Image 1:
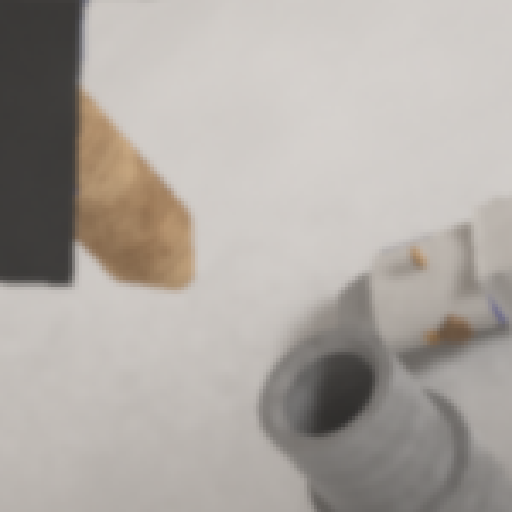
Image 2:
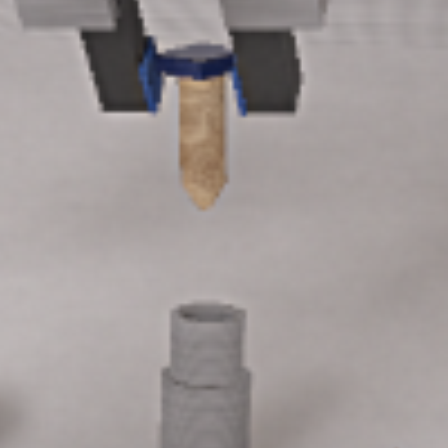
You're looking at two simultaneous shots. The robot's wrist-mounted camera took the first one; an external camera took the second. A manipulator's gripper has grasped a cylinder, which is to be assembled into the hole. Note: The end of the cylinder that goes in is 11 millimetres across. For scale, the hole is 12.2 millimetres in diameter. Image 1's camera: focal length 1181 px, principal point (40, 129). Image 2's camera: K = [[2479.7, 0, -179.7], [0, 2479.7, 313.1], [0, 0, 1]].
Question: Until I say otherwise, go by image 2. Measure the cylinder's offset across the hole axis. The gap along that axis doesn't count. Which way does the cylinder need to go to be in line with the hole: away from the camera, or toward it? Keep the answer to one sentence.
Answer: It needs to go toward the camera.

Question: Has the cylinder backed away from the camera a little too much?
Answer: Yes

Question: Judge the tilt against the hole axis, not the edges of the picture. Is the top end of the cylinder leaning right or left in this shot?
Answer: Left.

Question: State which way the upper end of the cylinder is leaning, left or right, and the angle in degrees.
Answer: Left, 3 degrees

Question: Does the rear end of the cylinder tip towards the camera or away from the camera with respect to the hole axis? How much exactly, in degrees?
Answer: 0°

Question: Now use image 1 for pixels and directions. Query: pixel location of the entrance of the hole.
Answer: (322, 387)

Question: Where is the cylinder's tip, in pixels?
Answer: (182, 278)

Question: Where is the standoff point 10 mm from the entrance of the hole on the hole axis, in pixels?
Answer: (279, 336)

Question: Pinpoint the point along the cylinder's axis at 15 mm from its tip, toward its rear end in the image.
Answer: (103, 192)

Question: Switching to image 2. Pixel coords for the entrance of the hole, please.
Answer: (208, 313)

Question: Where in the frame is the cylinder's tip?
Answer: (204, 207)

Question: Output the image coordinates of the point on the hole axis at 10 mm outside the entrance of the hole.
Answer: (209, 273)

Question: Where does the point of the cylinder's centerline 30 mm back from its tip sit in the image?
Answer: (201, 84)

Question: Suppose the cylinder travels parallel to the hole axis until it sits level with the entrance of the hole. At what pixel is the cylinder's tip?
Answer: (202, 308)

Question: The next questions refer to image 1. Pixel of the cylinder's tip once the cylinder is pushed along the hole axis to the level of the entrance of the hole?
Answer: (299, 411)

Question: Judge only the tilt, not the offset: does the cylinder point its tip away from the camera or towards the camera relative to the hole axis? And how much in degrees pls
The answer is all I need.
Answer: away, 3°
